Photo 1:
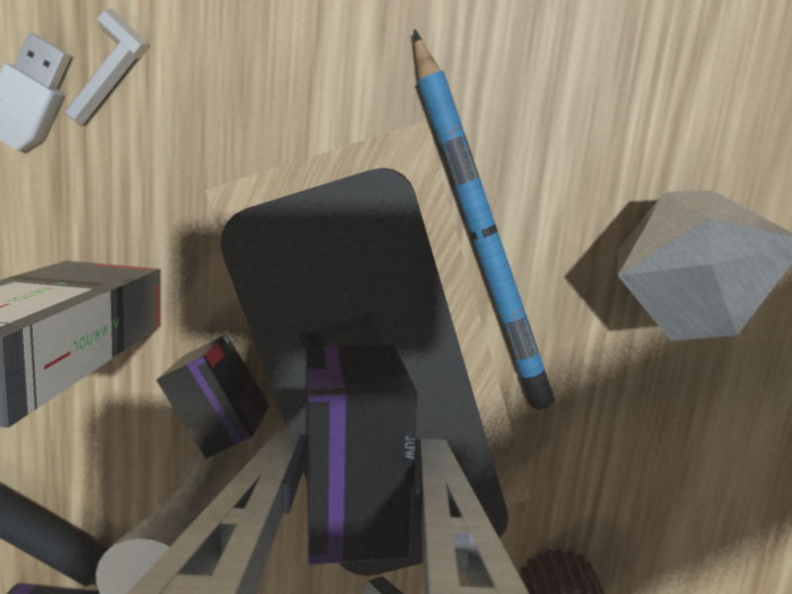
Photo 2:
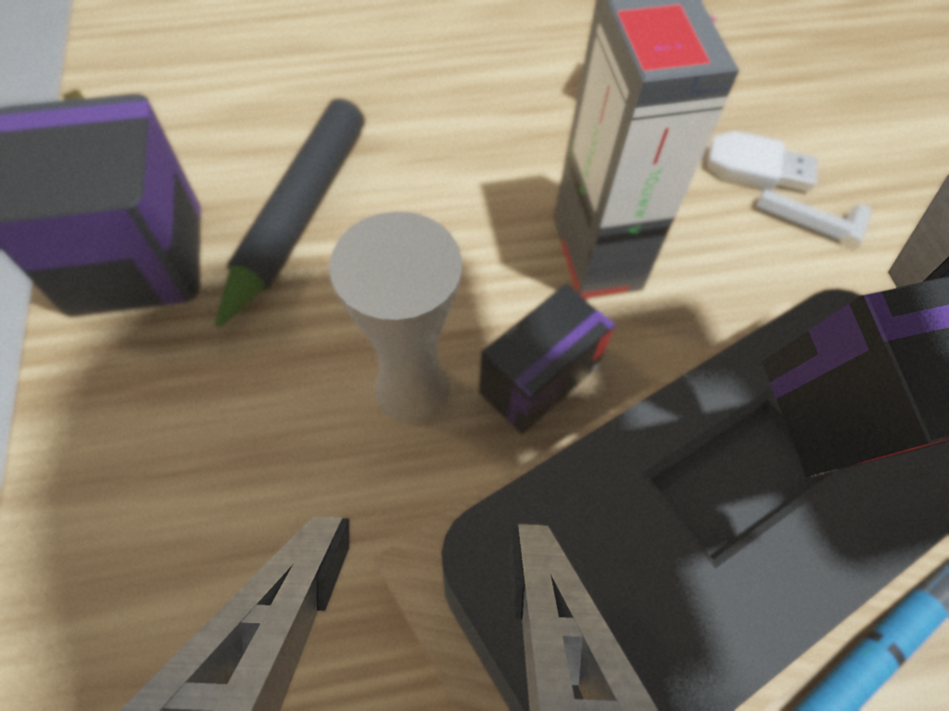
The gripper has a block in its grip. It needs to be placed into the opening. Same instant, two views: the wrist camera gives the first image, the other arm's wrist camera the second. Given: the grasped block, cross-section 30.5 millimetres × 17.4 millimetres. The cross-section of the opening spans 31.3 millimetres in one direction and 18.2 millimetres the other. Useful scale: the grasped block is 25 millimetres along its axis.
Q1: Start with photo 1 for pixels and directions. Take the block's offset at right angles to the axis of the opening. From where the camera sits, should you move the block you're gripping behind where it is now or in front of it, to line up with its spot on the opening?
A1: Behind
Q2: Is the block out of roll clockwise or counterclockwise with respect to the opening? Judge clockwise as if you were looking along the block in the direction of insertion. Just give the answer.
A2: Clockwise
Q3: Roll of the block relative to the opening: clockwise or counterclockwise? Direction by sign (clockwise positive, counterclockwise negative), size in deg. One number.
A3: 18.8
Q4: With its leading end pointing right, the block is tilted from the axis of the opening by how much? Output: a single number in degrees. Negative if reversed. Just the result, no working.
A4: -9.8
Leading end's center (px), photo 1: [349, 416]
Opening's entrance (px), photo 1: [355, 381]
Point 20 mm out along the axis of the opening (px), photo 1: [348, 412]
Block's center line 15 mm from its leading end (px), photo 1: [356, 451]
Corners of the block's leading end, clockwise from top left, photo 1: [306, 346], [394, 344], [389, 480], [306, 485]
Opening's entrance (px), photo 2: [744, 472]
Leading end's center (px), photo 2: [877, 396]
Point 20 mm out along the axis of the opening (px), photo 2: [789, 434]
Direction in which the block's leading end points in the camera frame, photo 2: [-0.06, 0.31, 0.95]
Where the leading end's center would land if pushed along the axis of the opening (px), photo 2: [777, 473]
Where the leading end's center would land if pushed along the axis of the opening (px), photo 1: [362, 359]
